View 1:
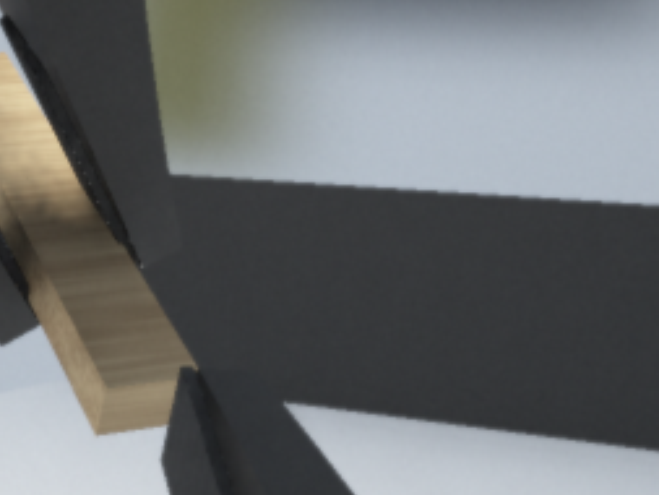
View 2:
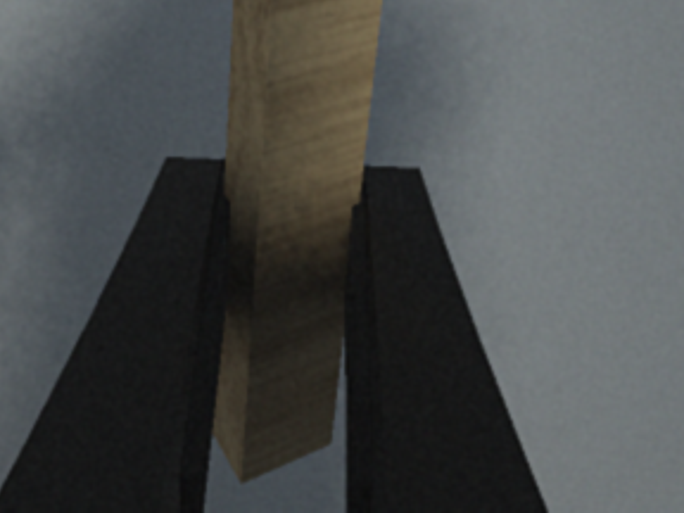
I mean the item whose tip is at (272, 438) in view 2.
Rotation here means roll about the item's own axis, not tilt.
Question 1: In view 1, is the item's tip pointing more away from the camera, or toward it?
Toward
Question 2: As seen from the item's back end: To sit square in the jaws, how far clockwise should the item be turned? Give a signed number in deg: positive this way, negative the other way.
30
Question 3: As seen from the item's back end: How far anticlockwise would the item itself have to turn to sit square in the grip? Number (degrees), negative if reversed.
-30
